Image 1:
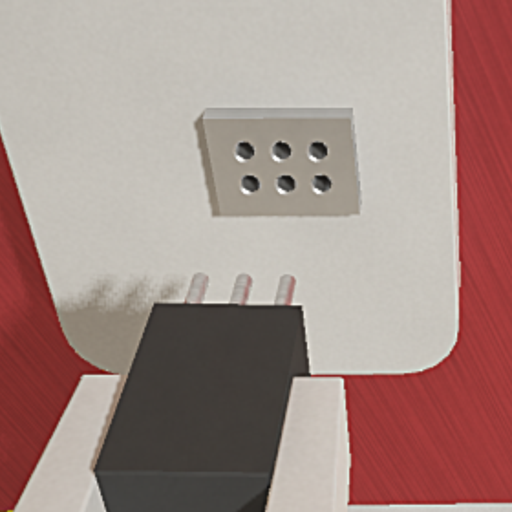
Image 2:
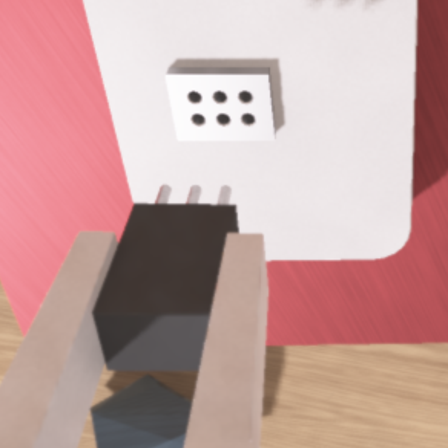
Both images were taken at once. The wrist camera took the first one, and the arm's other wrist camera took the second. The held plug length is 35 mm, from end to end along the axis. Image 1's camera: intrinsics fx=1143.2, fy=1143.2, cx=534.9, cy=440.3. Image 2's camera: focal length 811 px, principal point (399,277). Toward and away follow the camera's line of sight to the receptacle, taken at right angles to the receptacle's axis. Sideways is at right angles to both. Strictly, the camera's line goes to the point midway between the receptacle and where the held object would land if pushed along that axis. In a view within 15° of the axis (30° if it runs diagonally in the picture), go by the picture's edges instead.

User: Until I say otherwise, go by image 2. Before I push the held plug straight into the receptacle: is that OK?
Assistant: Yes. It's lined up and straight, so guide it straight in.
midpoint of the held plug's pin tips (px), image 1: (247,297)
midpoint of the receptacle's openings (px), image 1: (283,168)
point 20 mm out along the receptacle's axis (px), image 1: (263,243)
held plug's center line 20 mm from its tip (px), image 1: (218,408)
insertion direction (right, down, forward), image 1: [-0.03, -0.66, 0.75]
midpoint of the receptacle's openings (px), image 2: (221,108)
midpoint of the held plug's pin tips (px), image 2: (197,201)
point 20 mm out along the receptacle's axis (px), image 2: (207,162)
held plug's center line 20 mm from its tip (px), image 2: (177,274)
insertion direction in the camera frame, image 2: [-0.03, -0.66, 0.75]
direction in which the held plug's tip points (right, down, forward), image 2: [-0.04, -0.63, 0.77]
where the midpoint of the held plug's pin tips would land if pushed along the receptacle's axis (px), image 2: (222,108)
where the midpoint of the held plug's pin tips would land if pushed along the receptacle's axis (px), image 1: (283,168)
